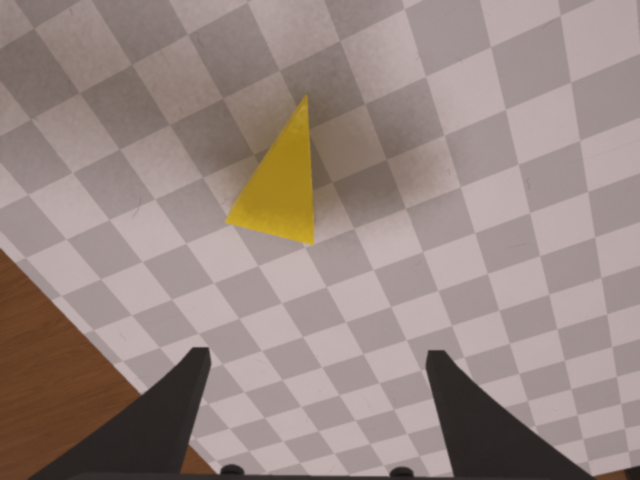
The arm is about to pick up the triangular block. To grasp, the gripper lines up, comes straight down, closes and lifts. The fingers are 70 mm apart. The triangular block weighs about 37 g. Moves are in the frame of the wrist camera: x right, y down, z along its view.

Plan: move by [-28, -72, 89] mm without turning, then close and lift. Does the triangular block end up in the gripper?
Yes

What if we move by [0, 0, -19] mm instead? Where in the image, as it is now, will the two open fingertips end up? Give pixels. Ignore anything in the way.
[192, 373] and [443, 376]

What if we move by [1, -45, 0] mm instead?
[213, 214] and [429, 217]

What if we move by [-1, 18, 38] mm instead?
[231, 373] and [400, 376]
